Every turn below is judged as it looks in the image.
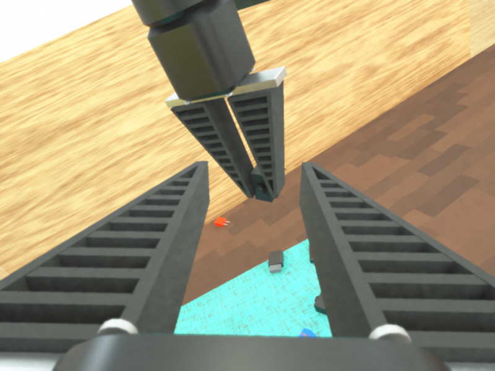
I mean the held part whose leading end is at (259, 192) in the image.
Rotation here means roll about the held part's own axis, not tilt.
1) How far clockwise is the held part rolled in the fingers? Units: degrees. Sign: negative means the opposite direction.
13
